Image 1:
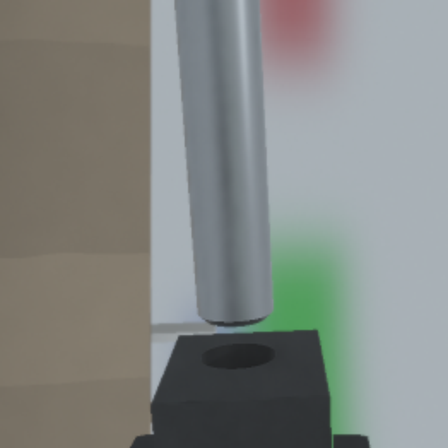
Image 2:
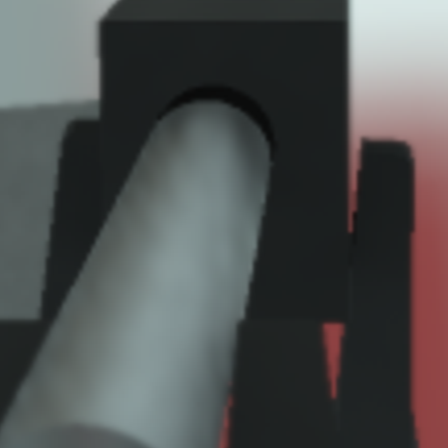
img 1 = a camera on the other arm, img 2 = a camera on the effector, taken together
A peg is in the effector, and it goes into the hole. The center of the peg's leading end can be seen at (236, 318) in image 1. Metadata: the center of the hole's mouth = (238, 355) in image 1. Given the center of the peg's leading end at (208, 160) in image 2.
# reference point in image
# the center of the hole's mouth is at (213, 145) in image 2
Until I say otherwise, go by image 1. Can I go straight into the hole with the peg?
Yes. It's lined up and straight, so slide it straight in.
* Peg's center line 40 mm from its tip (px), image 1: (220, 51)
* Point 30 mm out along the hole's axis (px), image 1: (227, 166)
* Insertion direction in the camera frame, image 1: [0.02, 0.96, 0.28]
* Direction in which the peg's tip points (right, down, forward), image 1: [0.02, 0.96, 0.28]
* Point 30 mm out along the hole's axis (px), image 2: (185, 226)
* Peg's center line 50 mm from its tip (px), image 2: (150, 329)
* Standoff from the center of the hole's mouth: 6.3 mm
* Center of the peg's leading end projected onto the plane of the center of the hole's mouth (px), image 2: (213, 145)
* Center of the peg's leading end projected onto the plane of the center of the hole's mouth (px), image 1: (238, 355)
